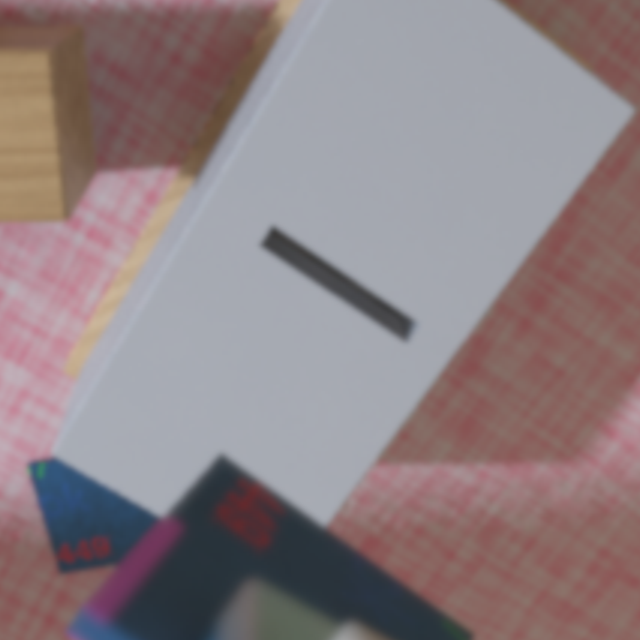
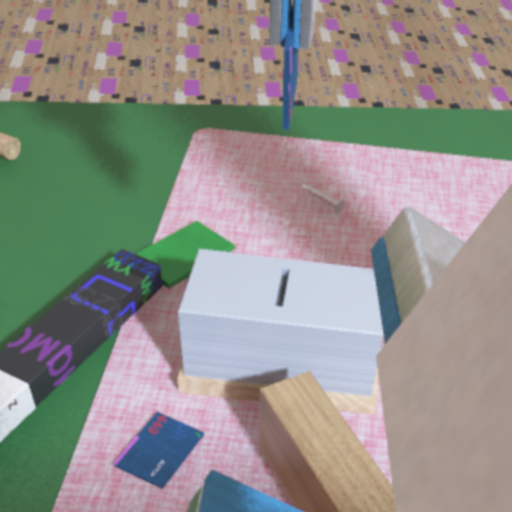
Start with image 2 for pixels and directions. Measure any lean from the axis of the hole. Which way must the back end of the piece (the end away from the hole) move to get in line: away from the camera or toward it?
Away from the camera
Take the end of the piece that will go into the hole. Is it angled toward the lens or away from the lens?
Away from the lens
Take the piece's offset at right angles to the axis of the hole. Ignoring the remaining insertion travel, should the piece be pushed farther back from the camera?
Yes.
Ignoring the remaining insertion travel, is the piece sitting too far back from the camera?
No.
